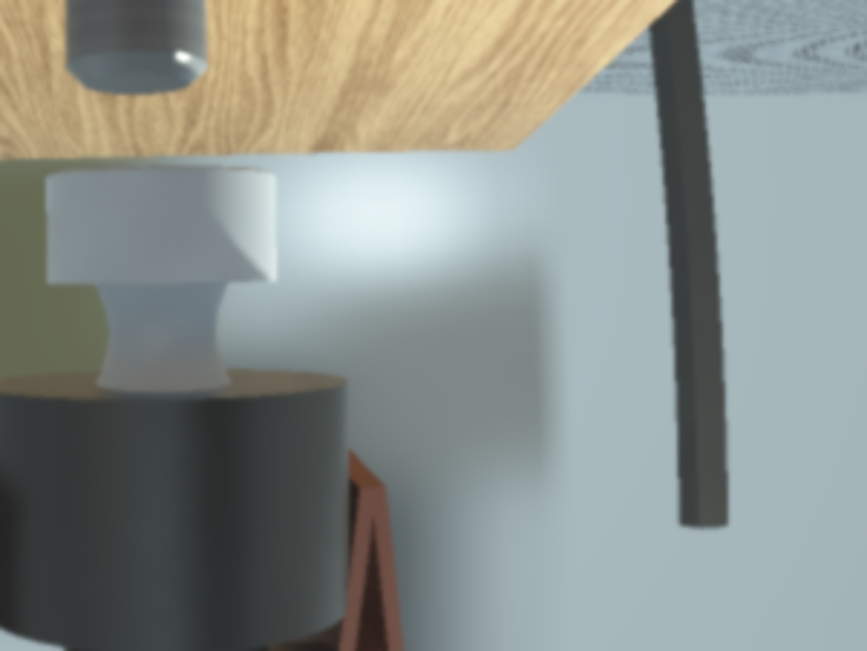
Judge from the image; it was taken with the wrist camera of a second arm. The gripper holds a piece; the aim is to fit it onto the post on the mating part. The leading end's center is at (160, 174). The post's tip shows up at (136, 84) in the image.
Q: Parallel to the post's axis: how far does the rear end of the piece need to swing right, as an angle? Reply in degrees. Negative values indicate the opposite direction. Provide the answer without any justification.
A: 0
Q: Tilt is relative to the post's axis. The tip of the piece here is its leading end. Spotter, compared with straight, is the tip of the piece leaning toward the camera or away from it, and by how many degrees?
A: Toward the camera, 4°
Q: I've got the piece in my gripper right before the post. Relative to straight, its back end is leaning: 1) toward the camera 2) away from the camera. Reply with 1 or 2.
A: 2
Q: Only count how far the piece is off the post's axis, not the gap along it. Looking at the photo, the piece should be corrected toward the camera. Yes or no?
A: Yes
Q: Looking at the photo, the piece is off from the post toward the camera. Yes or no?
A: No
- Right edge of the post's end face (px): (189, 84)
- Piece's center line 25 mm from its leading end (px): (163, 400)
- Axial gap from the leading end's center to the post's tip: 1.0 cm
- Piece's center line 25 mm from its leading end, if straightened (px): (161, 400)
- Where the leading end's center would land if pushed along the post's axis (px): (159, 90)
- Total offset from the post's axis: 0.4 cm
